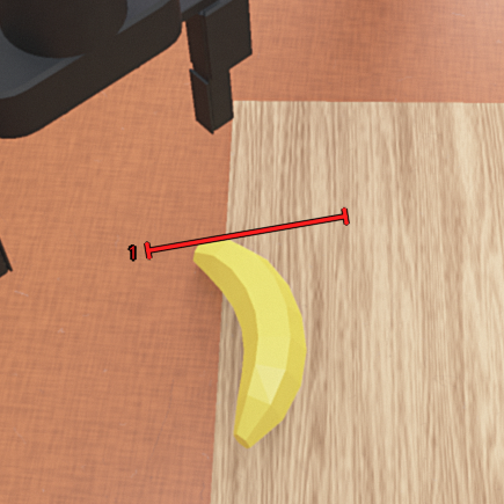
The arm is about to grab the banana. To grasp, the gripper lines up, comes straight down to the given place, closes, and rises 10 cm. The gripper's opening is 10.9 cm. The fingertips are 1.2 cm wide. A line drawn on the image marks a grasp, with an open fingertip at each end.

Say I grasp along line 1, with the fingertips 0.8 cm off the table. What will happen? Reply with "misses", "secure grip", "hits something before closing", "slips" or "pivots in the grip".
slips
